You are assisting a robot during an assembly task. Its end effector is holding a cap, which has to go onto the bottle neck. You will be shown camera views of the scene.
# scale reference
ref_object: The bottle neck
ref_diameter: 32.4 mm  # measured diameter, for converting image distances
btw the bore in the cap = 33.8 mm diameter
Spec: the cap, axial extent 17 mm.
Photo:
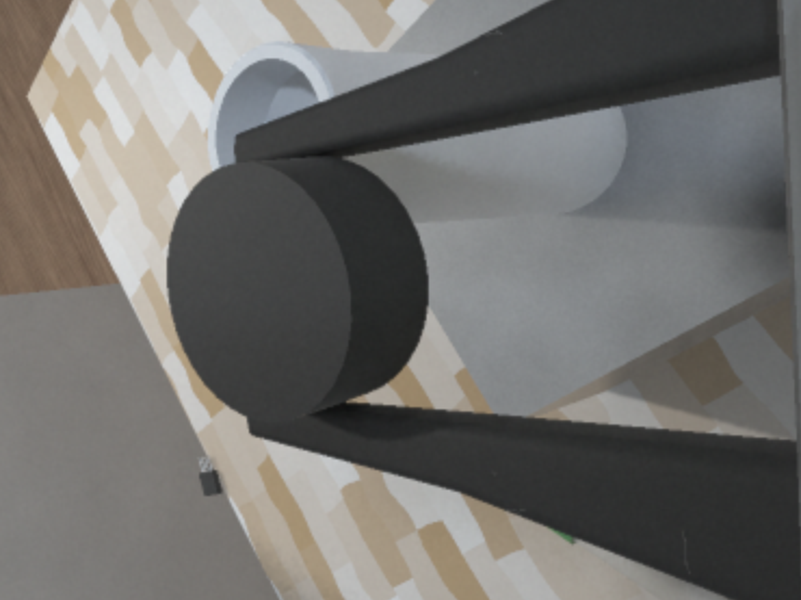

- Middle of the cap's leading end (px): (325, 278)
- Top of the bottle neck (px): (265, 134)
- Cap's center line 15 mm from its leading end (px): (256, 292)
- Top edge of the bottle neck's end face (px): (263, 46)
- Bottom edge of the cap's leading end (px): (331, 394)
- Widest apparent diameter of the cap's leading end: 242 px
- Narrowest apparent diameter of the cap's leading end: 184 px

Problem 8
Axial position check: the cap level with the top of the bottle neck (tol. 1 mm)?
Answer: No
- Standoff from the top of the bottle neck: 10.1 mm
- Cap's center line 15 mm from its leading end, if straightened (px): (257, 286)
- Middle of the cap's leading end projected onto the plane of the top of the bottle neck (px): (366, 273)

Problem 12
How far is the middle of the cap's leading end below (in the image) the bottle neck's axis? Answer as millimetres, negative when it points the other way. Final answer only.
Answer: +24.2

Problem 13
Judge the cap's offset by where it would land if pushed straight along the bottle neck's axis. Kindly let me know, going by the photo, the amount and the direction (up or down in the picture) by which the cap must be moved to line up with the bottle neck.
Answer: Up, 24.2 mm

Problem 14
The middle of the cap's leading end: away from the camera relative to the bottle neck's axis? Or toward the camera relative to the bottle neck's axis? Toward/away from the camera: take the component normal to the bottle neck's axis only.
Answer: Toward

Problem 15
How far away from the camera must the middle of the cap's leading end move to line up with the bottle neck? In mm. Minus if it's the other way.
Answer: +21.9

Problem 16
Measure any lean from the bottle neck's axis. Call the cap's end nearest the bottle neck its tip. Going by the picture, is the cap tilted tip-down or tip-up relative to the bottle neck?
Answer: tip-up

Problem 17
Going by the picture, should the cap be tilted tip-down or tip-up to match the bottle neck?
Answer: tip-down

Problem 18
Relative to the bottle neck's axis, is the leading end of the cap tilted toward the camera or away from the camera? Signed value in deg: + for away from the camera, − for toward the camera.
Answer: -1
